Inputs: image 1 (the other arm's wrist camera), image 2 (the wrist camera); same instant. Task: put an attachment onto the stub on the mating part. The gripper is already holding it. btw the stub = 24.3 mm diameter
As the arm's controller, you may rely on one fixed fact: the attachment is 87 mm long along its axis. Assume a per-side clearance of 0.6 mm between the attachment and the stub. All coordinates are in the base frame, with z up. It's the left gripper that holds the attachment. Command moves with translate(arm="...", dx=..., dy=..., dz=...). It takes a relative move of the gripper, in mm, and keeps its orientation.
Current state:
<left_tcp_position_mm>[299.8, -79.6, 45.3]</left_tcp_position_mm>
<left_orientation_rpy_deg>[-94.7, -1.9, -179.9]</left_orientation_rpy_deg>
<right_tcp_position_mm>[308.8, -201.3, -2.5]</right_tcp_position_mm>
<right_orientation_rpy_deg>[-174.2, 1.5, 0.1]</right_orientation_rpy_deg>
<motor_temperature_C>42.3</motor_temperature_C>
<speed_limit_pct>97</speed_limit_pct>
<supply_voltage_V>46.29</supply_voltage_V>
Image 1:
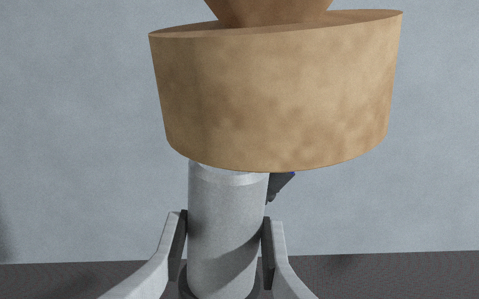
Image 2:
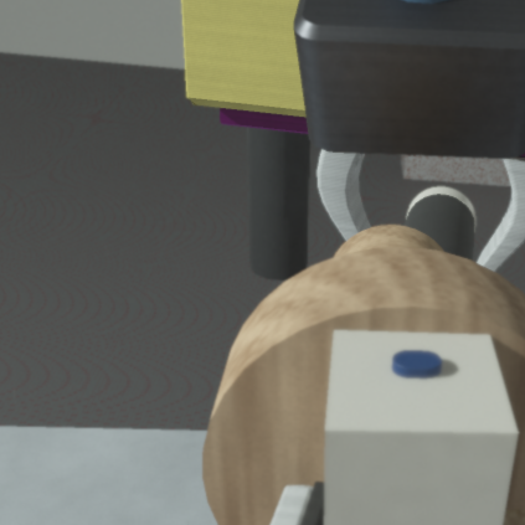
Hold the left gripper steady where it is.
translate(arm="left", dx=0.0, dy=0.0, dz=0.0)
